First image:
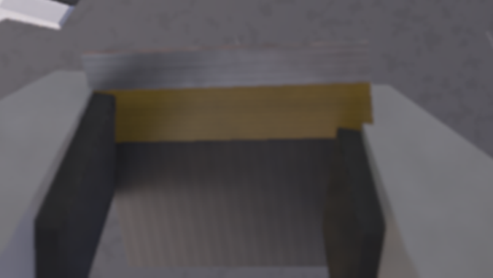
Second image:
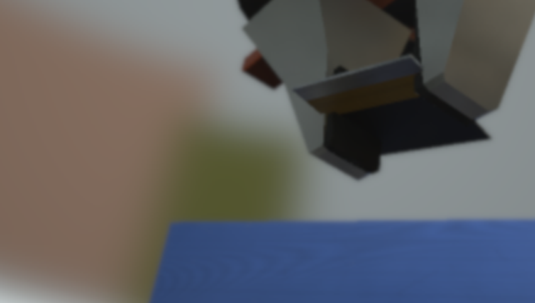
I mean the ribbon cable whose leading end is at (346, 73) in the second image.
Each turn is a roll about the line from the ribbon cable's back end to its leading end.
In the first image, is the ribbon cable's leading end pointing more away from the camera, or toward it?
toward
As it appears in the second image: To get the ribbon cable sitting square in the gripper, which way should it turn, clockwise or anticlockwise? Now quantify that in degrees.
anticlockwise, 10 deg
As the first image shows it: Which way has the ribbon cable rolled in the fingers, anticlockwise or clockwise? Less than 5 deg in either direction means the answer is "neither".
clockwise
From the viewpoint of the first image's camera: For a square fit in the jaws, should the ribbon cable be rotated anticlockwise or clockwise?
anticlockwise
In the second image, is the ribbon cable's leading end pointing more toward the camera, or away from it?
toward
